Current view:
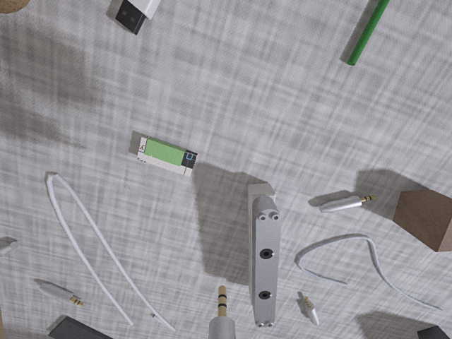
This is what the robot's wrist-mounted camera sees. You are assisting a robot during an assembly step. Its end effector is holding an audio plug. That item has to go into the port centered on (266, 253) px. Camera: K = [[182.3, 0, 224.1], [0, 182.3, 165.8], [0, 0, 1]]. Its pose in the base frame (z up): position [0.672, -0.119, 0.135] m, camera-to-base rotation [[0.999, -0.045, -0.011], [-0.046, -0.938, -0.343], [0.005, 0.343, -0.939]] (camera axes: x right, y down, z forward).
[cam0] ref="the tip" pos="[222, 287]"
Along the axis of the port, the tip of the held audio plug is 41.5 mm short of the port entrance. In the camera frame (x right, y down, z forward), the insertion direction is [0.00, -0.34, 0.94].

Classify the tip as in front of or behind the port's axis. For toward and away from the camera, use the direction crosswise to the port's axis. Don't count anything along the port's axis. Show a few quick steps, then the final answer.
Tip at [222, 287], port at [266, 253]
Gap along the axis ≈ 41.5 mm
Pushed straight in, it lands at [222, 225]
Its miss has a component of 33.7 px toward the viewer
Scale that way ≈ 1.19 px/mm
Offset = 33.7 / 1.19 = 28.3 mm
Answer: in front
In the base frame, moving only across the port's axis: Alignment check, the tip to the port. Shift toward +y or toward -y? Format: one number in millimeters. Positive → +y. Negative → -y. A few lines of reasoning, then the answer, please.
Move to the right ≈ 26.0 mm, along [0.99, 0.11, 0.00]
Move away from the viewer ≈ 28.4 mm, along [0.11, -0.99, 0.00]
y: 26.0 × 0.11 + 28.4 × -0.99 = -25.3 mm
Answer: -25.3
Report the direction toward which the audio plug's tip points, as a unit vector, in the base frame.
[0.00, 0.00, -1.00]
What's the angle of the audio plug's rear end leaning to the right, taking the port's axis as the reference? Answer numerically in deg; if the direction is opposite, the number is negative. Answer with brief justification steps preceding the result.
Tip at [222, 287]
10 mm back along its center line: [222, 312]
If it were straight, that would be at [222, 312]
The difference has a component of 0.0 px to the right
At about 2.58 px/mm, that's 0.0 / 2.58 = 0.0 mm
Its rear end leans asin(0.0 / 10) = 0° that way
Answer: 0
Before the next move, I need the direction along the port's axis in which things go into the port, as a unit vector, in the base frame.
[0.00, 0.00, -1.00]
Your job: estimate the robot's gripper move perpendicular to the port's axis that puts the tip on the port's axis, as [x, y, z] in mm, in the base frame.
[29.1, -25.2, 0.0]
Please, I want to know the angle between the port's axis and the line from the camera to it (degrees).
47
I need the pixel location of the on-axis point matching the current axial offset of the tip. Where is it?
[285, 322]
